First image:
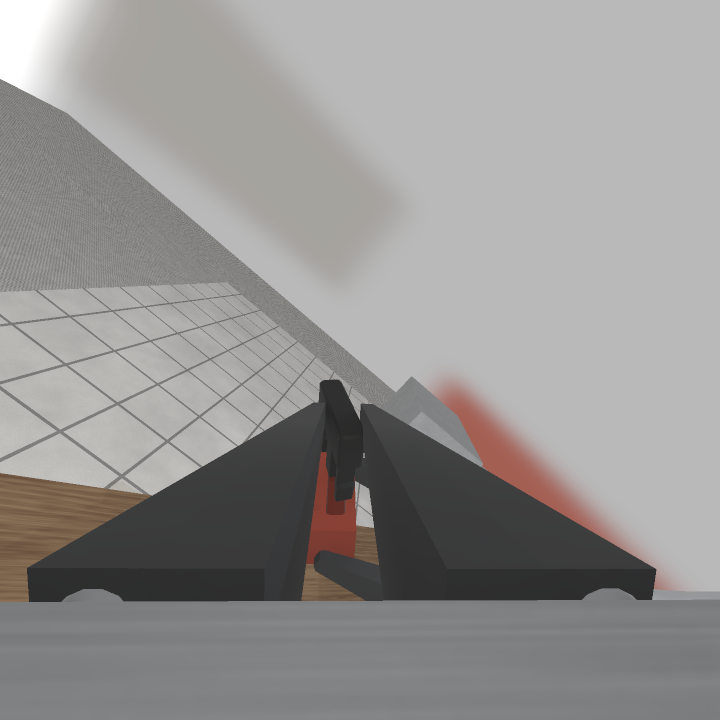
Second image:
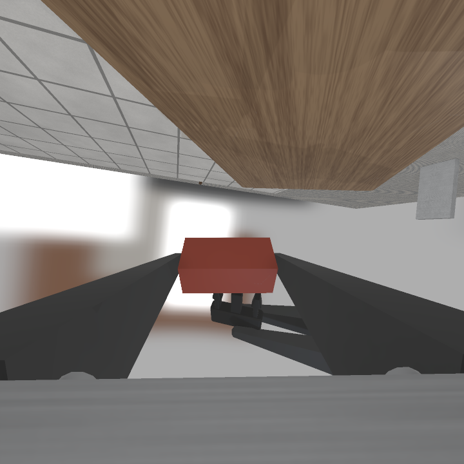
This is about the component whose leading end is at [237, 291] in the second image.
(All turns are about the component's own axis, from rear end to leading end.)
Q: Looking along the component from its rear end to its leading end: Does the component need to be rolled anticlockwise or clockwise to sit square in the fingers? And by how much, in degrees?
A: 15° clockwise
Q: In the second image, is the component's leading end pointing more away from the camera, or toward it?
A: Toward
